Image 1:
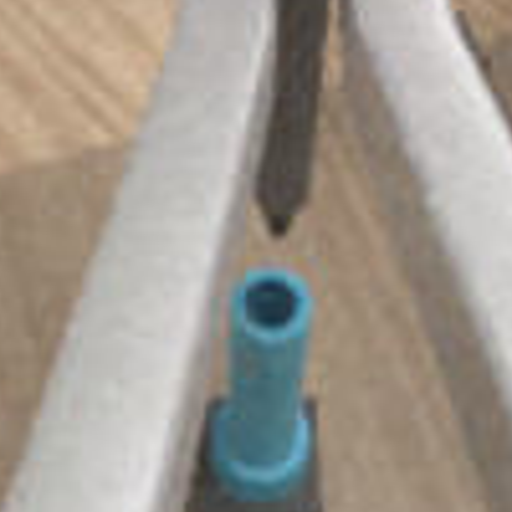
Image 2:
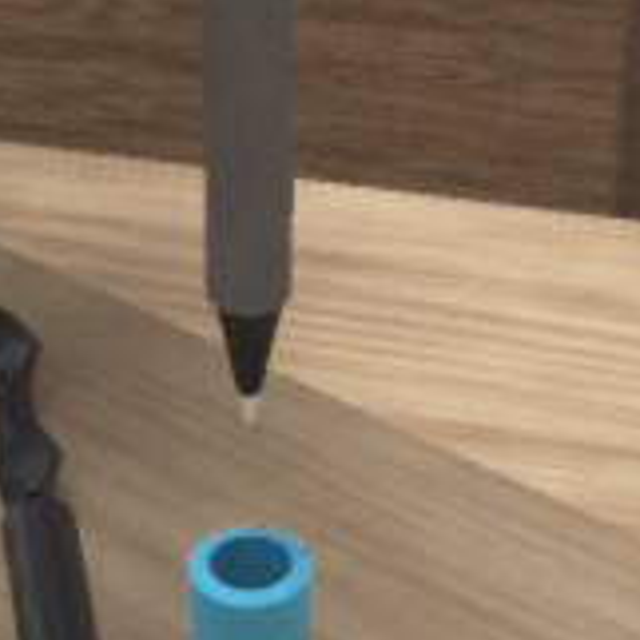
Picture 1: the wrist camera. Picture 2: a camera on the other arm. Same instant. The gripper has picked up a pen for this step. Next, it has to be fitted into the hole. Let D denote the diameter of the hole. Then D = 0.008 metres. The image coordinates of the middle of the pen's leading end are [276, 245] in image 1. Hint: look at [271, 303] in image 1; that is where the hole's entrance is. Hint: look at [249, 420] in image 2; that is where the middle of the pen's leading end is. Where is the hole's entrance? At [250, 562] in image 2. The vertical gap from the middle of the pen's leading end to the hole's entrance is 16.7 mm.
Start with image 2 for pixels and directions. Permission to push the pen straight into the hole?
Yes. It's lined up and straight, so guide it straight in.
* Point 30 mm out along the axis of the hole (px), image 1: [280, 193]
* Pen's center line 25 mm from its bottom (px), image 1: [284, 143]
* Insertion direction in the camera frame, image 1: [-0.01, 0.68, 0.73]
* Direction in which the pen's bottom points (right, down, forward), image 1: [-0.01, 0.68, 0.73]
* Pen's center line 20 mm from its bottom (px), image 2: [248, 232]
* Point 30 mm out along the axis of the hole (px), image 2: [249, 298]
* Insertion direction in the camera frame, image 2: [0.06, 0.72, 0.69]
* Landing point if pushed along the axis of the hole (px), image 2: [250, 562]
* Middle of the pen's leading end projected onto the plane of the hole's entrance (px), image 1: [271, 303]

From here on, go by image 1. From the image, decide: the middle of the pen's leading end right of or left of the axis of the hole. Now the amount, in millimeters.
0.0 mm
